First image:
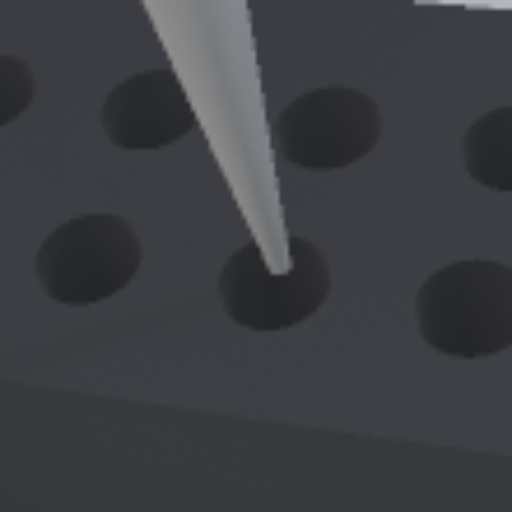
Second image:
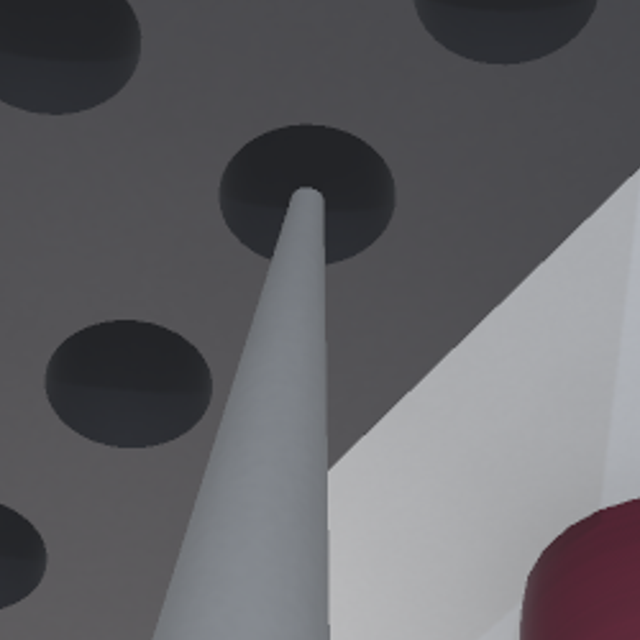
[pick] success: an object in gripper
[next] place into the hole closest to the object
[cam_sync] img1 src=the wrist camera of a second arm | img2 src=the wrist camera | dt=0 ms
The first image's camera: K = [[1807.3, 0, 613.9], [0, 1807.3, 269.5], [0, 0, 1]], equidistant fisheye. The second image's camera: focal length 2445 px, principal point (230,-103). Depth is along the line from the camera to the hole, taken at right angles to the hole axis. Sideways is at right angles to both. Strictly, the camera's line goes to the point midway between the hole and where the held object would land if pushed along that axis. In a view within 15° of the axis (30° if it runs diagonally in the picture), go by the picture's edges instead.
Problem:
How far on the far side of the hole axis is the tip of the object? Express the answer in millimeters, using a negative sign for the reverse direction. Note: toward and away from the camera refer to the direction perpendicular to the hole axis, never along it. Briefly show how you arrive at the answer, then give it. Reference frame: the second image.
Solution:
The second image: tip at (307,200), hole at (307,196)
The first image: tip at (280,266), hole at (273,282)
Let g be the gap along the axis, d the offset away from the second image's camera, and s the offset to the right in the second image
s ≈ 0.0 mm
In the second image it looks 0.3 mm out along the axis: 0.61 g + 0.8 d = 0.3
In the first image it looks 1.1 mm across the axis (right is positive): -0.99 d + 0.12 s = 1.1
Solving: g = 1.9 mm, d = -1.1 mm
Answer: -1.1
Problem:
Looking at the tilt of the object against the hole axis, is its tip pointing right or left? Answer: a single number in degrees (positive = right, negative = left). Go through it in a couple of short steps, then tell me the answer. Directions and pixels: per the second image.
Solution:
Tip at (307,200)
30 mm back along its center line: (256,551)
If it were straight, that would be at (308,554)
The difference has a component of 52.6 px left
At about 19.26 px/mm, that's 52.6 / 19.26 = 2.7 mm
Its back end leans asin(2.7 / 30) = 5° that way, so its tip points right
Answer: 5
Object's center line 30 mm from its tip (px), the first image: (206,30)
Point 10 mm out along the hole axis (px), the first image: (253,217)
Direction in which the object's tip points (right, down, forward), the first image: [0.08, 0.66, 0.75]
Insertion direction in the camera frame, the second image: [0.03, -0.50, 0.86]
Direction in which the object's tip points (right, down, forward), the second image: [0.12, -0.50, 0.86]
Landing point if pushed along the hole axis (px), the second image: (307,183)
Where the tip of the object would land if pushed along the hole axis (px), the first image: (284,278)
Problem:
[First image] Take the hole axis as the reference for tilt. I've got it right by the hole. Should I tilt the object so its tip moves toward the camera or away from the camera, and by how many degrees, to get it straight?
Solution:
Tip away from the camera, 5°
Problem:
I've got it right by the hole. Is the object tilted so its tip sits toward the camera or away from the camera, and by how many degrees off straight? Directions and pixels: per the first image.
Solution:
Tip toward the camera, 5°
